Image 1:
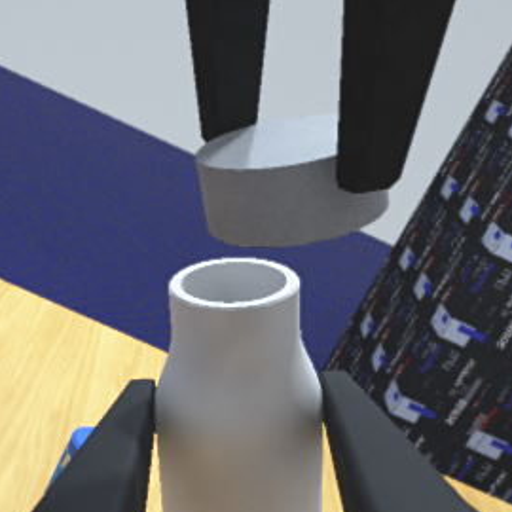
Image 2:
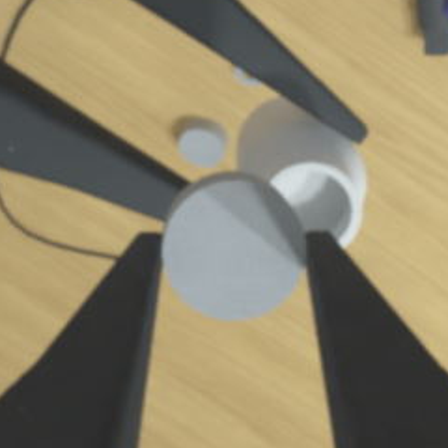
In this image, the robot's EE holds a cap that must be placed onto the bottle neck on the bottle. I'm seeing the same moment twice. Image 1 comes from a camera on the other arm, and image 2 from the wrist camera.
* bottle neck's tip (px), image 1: [233, 281]
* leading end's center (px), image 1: [296, 214]
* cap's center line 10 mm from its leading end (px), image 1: [289, 158]
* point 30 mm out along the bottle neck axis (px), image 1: [228, 132]
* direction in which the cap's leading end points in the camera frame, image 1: [0.19, 0.90, 0.39]
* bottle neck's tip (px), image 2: [309, 211]
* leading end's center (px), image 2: [230, 237]
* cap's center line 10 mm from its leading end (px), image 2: [233, 247]
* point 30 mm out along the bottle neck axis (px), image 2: [320, 252]
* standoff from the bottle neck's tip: 18.9 mm
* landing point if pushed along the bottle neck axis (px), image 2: [230, 213]
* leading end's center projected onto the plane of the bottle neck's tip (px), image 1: [297, 312]
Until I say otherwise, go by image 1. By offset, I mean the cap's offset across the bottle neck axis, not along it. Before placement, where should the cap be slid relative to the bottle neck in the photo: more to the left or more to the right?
It should be slid more to the left.
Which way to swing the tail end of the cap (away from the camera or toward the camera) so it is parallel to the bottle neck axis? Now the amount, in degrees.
0°
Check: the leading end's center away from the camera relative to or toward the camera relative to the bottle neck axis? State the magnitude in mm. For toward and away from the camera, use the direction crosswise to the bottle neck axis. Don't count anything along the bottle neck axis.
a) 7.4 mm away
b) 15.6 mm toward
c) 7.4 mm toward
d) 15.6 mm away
b
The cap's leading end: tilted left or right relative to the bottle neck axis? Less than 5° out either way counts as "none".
right
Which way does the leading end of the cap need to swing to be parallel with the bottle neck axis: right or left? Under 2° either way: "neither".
left
